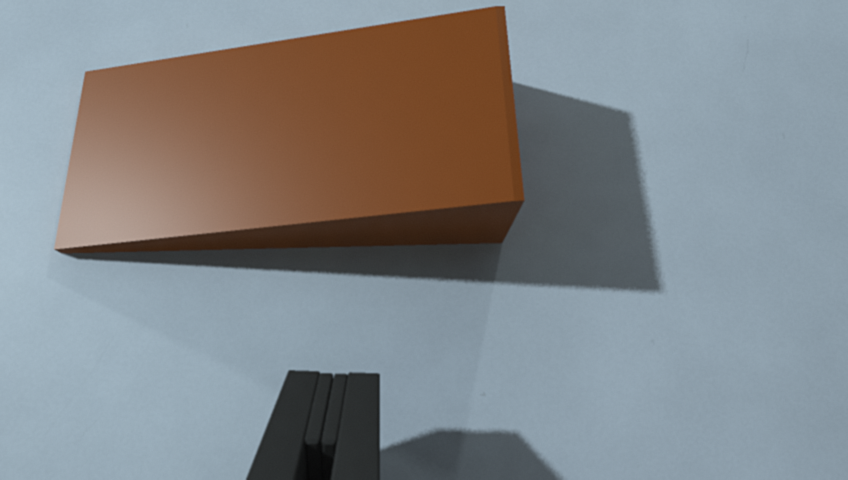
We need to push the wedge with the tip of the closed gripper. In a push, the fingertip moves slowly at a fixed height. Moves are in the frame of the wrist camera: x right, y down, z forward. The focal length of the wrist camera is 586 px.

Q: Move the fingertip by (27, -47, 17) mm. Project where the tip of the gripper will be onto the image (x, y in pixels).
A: (470, 176)

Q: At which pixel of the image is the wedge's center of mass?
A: (341, 139)

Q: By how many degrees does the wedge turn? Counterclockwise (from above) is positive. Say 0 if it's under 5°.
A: 21
